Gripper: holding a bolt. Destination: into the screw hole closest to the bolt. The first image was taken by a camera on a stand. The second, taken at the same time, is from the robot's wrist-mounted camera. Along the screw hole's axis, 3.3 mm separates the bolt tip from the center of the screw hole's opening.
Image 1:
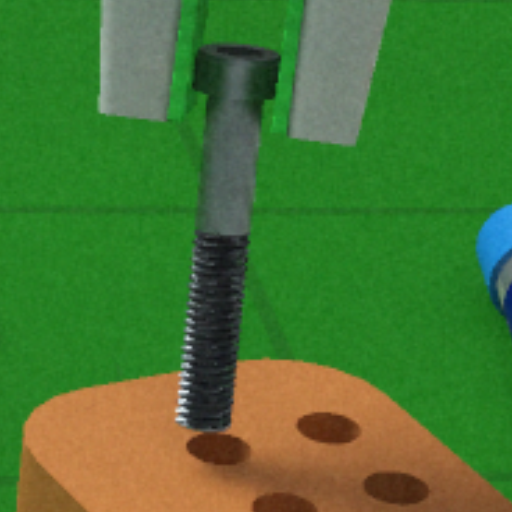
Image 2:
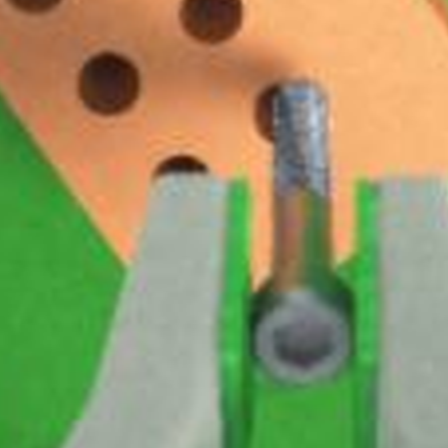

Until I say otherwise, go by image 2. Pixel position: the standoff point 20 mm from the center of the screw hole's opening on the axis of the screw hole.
[277, 195]

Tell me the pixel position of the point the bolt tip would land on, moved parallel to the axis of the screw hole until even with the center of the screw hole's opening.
[302, 90]

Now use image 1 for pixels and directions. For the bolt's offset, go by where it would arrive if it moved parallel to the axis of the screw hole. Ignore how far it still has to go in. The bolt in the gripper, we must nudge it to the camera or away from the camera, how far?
Away from the camera, 2.1 mm.

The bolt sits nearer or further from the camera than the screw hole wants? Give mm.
Nearer, 2.1 mm.

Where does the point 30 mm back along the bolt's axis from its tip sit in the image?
[236, 89]

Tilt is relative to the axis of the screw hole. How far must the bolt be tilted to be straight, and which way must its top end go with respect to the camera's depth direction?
12 degrees, top end toward the camera

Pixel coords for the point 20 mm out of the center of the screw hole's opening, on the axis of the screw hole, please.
[243, 245]

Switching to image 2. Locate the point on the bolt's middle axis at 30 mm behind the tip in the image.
[303, 313]

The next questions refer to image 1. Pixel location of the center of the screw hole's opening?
[219, 448]

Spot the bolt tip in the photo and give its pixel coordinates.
[203, 424]

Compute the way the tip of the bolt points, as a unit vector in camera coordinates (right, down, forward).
[-0.08, 0.96, 0.26]

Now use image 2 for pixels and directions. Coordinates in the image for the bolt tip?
[301, 102]

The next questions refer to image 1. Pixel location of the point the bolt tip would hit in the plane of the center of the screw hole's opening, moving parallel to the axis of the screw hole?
[199, 458]

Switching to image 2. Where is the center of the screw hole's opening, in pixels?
[284, 114]
